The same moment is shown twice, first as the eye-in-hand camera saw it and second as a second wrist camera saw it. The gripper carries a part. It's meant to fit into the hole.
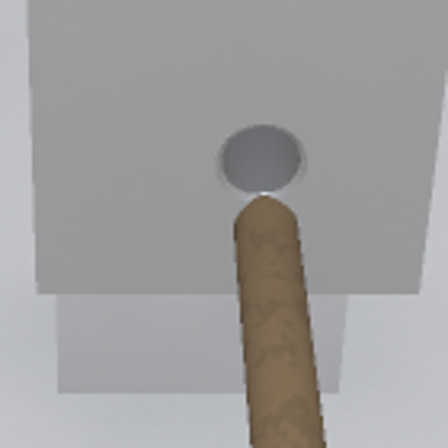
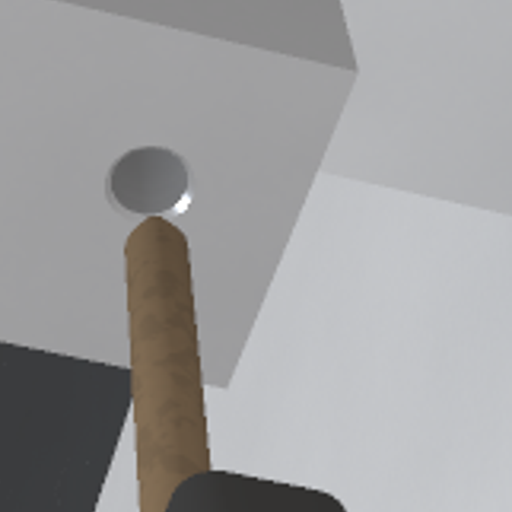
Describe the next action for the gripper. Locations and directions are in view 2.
It's lined up and straight, so push it straight in.
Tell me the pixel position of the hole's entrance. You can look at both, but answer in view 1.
(261, 164)
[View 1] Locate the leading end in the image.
(263, 206)
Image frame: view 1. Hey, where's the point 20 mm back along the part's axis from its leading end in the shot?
(283, 398)
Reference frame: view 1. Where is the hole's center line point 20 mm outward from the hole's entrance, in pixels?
(280, 344)
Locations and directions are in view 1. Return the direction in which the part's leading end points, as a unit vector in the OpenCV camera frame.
[0.02, -0.64, 0.77]
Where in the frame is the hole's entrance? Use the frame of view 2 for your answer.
(149, 185)
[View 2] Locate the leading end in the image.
(154, 227)
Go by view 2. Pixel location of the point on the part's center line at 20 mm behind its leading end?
(170, 419)
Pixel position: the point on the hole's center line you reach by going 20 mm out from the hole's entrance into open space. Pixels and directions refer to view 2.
(163, 365)
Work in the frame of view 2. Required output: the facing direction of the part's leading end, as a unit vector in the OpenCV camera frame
[0.02, -0.64, 0.77]
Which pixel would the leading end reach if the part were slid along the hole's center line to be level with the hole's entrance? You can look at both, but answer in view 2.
(151, 187)
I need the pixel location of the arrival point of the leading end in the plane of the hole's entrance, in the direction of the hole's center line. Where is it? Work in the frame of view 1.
(259, 166)
